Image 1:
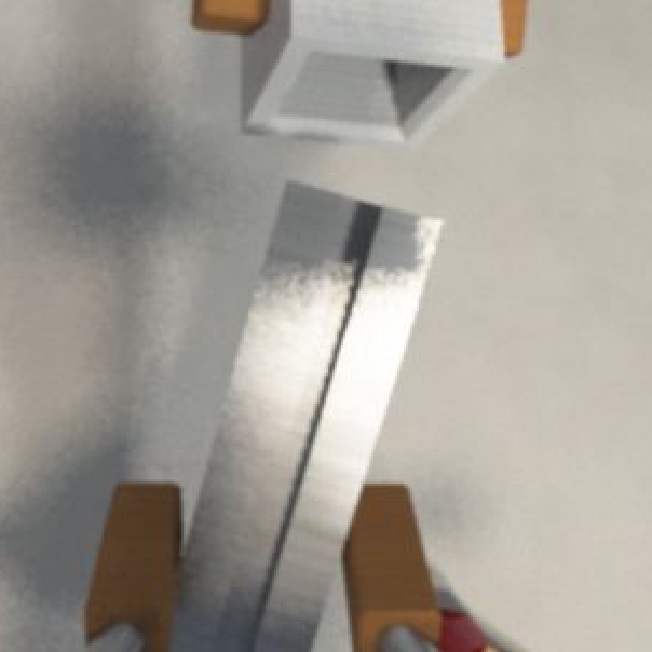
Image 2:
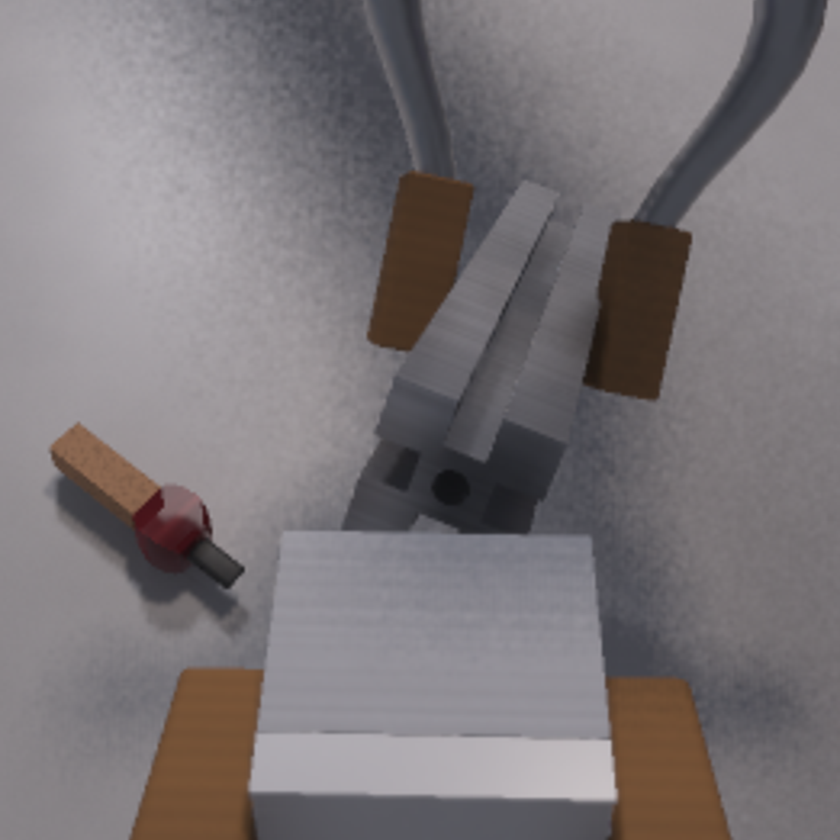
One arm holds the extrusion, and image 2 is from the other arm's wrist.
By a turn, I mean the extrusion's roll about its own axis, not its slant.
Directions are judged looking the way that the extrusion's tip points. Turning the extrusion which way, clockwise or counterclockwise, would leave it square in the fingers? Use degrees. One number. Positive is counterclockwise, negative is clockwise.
-4.9
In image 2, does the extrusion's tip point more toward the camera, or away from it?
toward
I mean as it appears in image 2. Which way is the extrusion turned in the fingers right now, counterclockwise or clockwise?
clockwise
